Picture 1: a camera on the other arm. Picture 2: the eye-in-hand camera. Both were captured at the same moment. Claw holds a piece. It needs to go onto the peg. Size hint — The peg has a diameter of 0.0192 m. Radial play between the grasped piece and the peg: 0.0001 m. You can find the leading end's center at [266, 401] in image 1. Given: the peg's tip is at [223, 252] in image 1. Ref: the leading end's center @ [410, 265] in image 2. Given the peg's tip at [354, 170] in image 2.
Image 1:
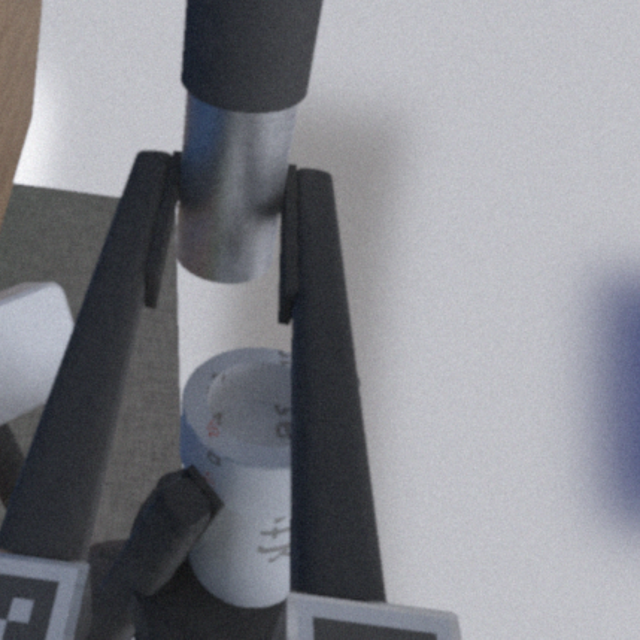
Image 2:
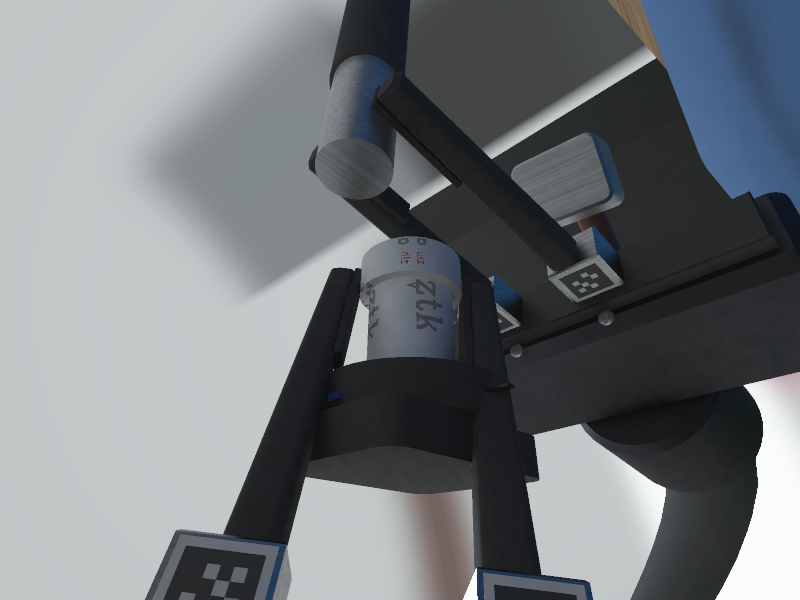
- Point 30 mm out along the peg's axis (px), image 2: [339, 267]
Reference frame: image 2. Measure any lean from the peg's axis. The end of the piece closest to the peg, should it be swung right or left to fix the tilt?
It should be swung right.
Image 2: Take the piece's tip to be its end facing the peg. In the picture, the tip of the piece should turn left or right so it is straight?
right
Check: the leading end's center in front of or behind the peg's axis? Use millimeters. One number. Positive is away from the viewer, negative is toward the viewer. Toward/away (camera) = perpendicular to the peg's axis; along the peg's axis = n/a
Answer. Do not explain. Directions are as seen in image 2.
26.4
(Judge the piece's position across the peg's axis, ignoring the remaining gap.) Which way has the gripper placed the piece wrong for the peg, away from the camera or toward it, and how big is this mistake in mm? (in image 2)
Away from the camera, 26.4 mm.
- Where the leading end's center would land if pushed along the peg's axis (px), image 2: [411, 246]
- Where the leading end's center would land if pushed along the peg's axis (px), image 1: [271, 372]
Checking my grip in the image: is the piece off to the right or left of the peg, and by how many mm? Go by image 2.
Right, 17.0 mm
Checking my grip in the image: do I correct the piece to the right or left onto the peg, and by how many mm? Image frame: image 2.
Left, 17.0 mm
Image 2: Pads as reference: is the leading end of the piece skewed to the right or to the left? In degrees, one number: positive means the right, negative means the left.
-6
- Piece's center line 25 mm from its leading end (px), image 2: [410, 346]
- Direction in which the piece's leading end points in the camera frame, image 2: [0.01, -0.87, 0.49]
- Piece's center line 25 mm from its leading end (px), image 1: [253, 505]
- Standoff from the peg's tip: 6.8 mm
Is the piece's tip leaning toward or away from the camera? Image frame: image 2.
It's leaning toward the camera.
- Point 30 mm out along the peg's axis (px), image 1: [210, 361]
